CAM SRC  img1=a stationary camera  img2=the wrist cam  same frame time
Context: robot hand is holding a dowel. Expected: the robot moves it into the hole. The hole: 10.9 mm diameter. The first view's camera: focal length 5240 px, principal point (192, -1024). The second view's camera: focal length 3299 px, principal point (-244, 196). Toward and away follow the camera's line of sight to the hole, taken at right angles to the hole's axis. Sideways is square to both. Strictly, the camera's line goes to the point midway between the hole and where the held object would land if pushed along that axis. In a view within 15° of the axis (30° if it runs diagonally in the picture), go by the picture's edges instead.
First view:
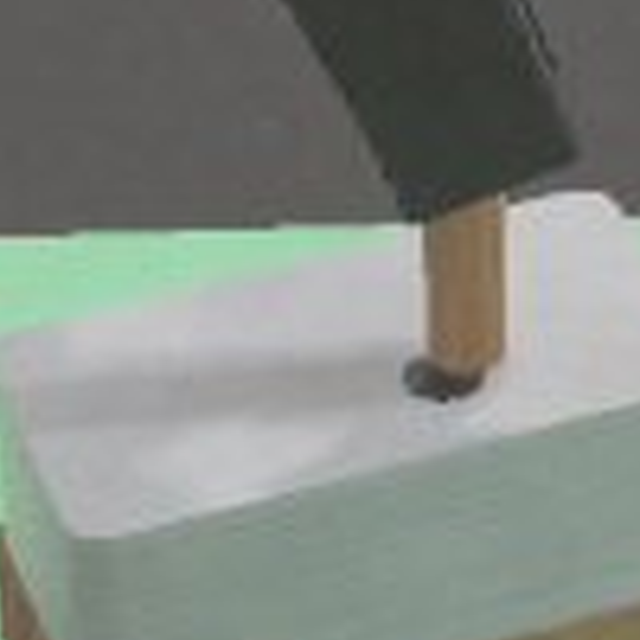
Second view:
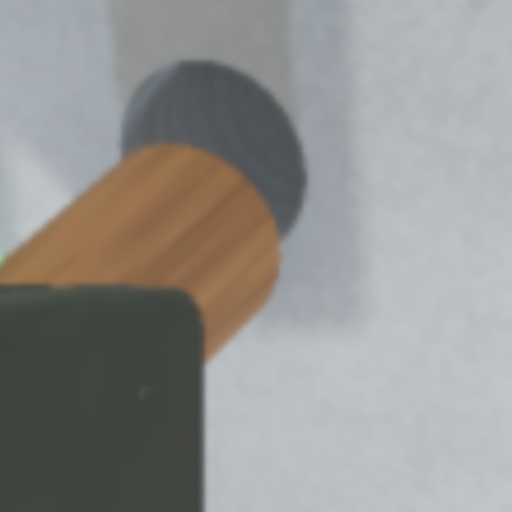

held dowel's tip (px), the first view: (466, 358)
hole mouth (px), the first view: (443, 376)
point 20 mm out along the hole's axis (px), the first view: (433, 243)
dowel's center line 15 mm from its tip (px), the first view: (464, 252)
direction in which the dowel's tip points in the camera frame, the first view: [0.03, 0.96, 0.26]
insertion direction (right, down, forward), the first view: [0.08, 0.94, 0.34]
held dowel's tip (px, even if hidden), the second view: (193, 232)
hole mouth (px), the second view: (211, 161)
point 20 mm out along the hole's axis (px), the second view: (0, 291)
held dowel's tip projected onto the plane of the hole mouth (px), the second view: (217, 217)
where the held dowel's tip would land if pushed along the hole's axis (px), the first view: (467, 374)

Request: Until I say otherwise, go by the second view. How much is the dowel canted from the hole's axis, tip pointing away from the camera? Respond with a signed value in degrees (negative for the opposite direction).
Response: 2

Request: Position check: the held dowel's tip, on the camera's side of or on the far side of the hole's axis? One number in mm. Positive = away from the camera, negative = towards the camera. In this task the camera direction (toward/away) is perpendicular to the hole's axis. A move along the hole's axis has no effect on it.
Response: 2

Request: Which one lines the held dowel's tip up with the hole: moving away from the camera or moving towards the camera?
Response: towards

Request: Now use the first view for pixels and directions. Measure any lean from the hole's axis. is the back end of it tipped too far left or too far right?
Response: right
